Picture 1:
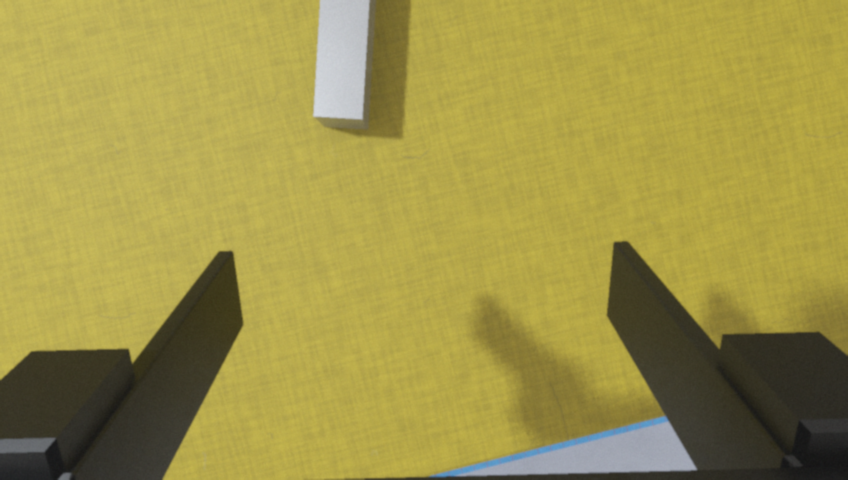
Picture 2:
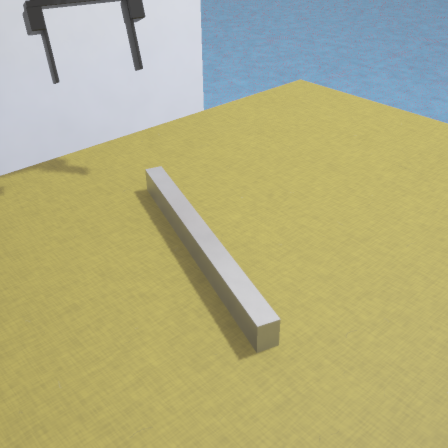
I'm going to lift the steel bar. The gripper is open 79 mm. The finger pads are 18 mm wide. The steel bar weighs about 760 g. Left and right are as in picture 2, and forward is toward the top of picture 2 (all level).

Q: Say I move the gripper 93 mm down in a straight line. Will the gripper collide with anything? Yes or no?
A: No
